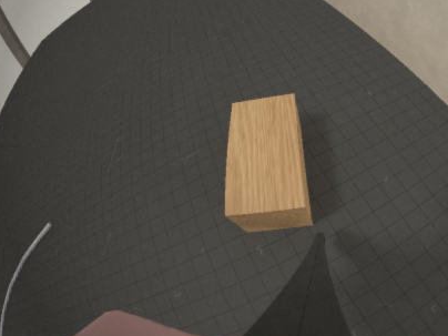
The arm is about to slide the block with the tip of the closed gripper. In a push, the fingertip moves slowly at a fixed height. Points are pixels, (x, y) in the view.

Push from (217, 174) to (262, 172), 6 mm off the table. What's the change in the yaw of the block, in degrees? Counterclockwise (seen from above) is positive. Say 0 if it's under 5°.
0
